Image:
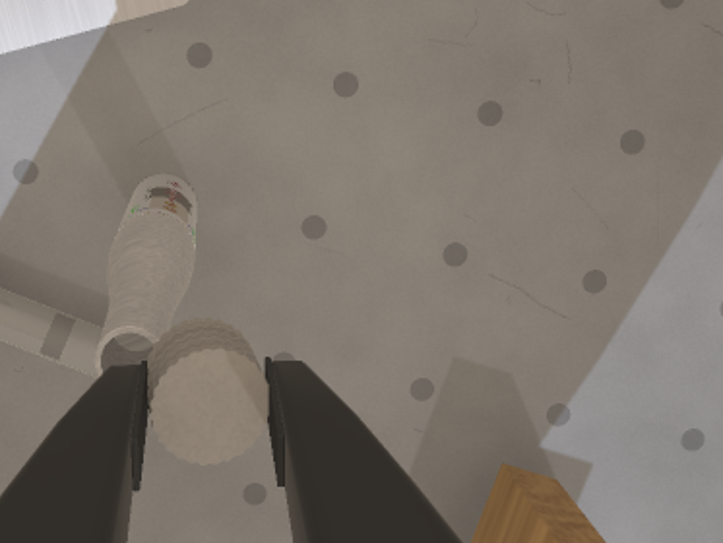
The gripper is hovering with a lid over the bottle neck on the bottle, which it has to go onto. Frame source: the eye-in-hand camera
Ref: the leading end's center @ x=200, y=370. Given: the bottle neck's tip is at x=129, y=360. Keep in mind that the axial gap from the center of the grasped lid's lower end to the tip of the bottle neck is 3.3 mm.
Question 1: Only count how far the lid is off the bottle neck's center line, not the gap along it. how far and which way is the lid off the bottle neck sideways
11.2 mm right
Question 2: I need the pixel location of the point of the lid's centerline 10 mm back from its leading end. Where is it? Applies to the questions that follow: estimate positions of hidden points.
x=210, y=402
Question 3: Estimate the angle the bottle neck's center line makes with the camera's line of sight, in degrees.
26.2°
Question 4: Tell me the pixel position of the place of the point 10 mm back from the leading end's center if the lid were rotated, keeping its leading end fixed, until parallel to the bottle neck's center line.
x=200, y=403
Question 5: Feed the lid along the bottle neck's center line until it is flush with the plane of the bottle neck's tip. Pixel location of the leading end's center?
x=200, y=360
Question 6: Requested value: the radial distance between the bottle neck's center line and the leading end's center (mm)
11.3 mm
